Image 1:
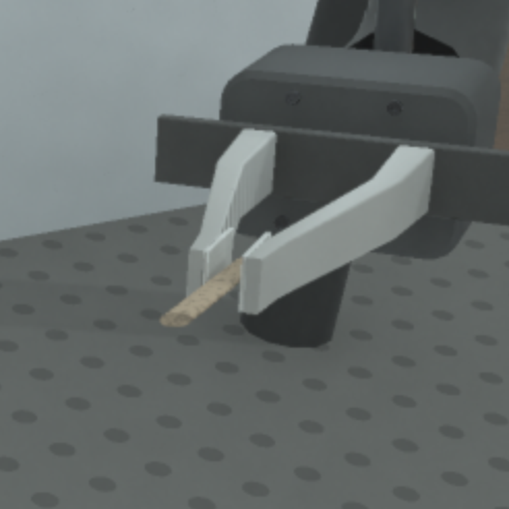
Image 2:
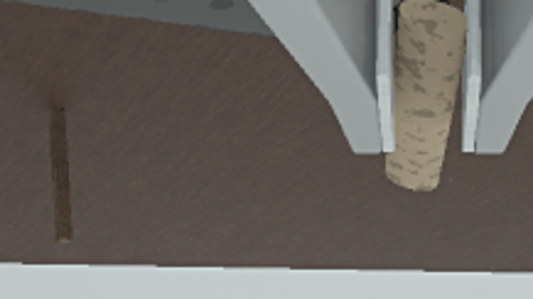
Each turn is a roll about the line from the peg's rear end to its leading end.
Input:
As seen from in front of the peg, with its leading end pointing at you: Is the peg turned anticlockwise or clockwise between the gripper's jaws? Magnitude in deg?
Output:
anticlockwise, 15°
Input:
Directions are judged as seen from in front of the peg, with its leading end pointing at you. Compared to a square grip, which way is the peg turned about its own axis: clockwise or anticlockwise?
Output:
anticlockwise
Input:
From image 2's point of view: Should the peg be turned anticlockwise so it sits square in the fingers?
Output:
yes
